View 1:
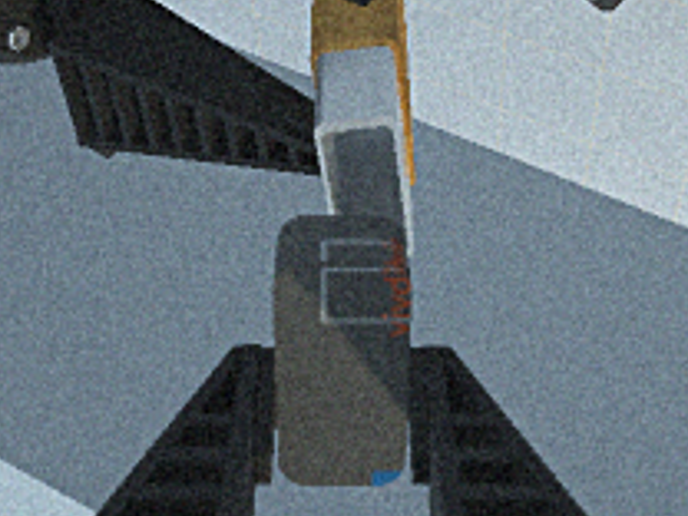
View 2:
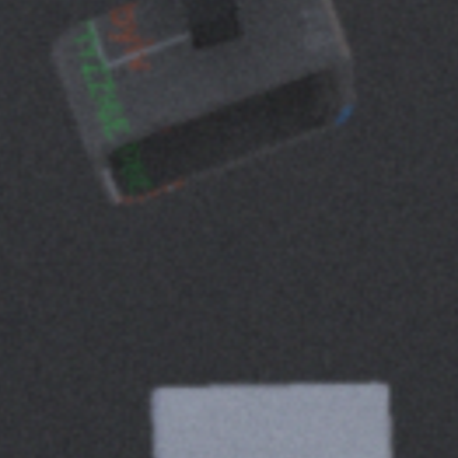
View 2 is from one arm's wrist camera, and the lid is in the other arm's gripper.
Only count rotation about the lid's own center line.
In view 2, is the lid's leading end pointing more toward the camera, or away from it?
toward
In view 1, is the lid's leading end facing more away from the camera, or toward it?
away
